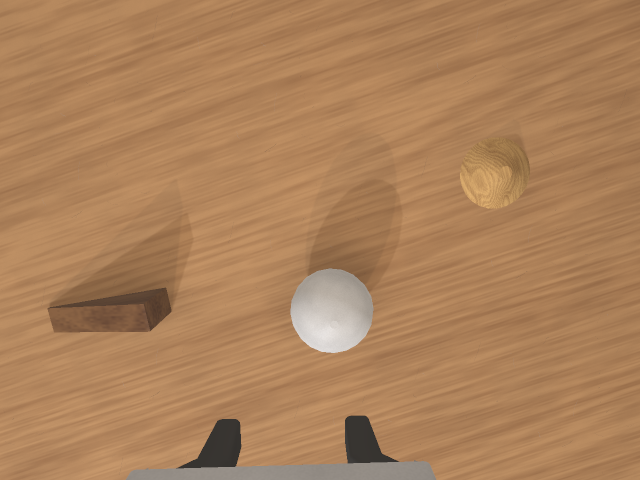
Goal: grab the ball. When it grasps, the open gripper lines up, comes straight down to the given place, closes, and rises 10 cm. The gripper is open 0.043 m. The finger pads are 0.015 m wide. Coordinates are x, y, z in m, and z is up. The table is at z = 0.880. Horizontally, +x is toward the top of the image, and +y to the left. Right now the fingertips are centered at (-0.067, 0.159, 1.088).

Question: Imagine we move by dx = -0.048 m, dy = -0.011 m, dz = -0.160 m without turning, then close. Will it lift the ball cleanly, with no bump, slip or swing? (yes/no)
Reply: no
